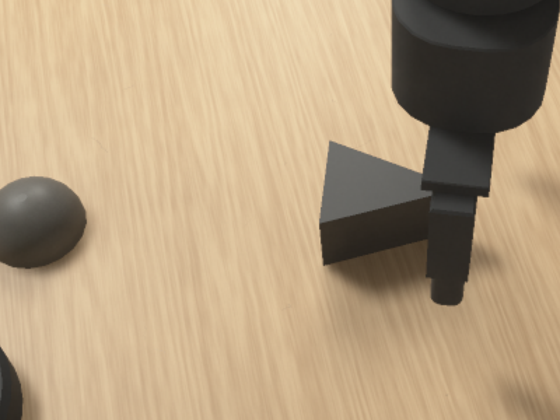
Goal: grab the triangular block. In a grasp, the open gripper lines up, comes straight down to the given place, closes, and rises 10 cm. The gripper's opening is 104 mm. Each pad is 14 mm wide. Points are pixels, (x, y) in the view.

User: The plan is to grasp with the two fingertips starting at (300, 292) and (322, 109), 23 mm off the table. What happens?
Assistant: A finger catches its edge, and pushes it aside.
